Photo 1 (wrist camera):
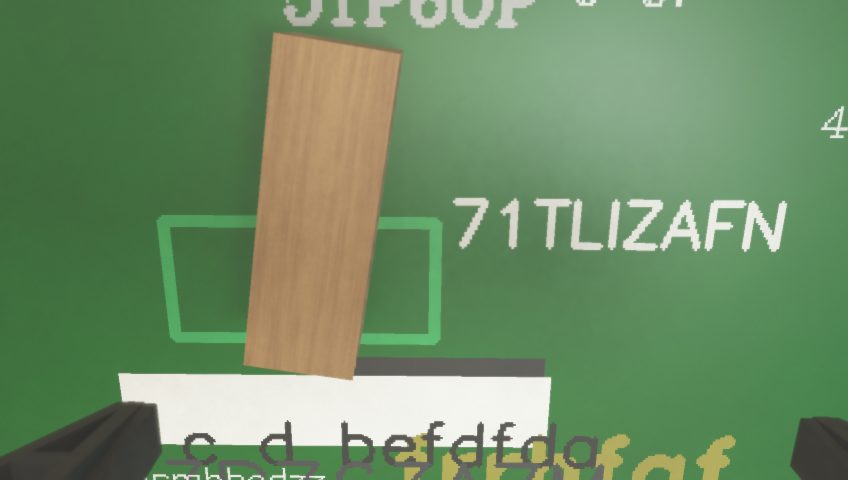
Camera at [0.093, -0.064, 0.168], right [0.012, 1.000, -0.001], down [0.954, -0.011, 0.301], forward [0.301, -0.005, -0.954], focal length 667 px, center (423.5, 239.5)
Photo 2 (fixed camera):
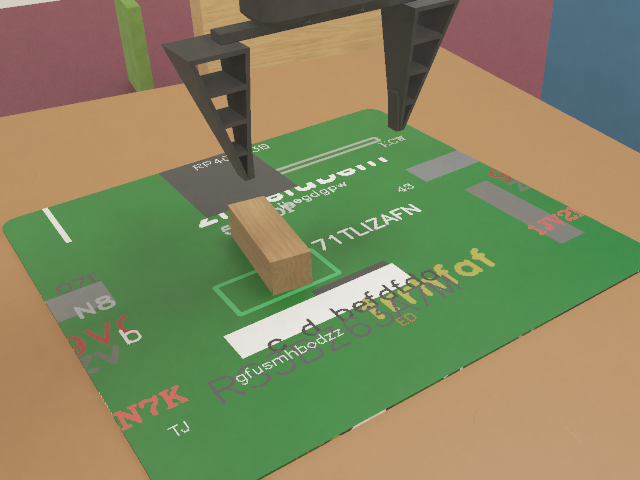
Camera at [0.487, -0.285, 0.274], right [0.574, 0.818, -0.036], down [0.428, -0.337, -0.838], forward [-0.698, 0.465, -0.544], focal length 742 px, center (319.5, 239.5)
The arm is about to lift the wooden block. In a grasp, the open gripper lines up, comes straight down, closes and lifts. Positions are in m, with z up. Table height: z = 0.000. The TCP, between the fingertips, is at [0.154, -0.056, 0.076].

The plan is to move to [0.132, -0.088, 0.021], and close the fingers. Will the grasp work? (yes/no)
yes

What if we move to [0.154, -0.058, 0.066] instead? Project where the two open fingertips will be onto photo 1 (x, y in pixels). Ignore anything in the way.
[170, 396] and [754, 409]
